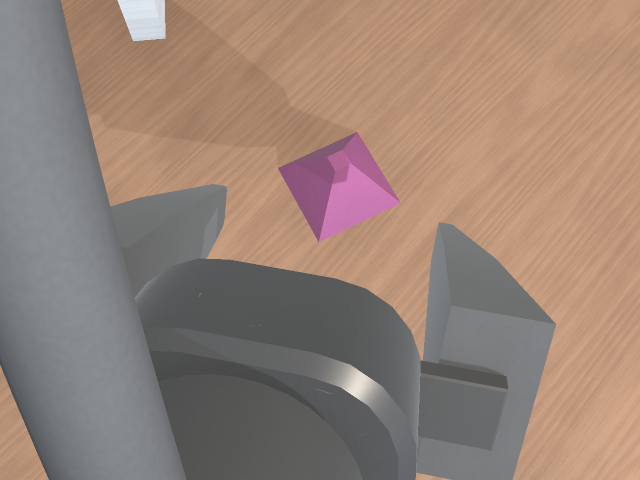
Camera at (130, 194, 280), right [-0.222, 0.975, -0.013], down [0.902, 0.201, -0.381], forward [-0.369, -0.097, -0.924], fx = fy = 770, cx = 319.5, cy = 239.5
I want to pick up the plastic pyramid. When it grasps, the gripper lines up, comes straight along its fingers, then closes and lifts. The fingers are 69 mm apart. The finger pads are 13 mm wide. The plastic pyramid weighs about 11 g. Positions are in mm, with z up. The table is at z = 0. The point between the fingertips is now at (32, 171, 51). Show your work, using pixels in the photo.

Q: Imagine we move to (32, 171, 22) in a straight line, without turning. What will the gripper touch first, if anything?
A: Path of the gripper's tip: (329, 222) to (329, 254)
Height above the table: 51 mm to 22 mm
Nothing is in the way.
Answer: Nothing
